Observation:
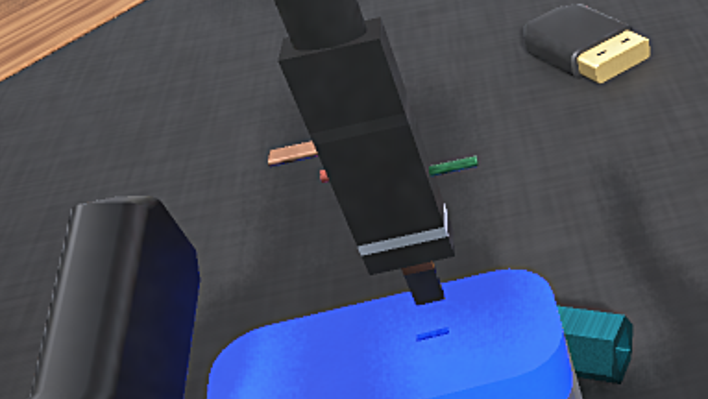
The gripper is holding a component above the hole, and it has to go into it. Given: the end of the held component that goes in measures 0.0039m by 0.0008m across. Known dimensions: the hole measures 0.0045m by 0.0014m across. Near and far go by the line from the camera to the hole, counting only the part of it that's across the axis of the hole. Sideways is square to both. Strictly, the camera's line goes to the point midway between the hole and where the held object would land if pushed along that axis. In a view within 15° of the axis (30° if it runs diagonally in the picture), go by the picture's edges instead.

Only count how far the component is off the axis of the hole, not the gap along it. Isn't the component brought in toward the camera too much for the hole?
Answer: Yes

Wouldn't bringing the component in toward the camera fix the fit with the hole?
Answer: No

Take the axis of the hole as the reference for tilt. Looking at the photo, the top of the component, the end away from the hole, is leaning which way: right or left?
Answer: left

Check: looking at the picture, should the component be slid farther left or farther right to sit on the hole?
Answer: Farther left

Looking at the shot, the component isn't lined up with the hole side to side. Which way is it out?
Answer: Right

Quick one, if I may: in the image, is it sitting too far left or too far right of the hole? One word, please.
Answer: right

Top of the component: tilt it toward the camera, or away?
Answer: Toward

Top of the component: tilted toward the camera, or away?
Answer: Away
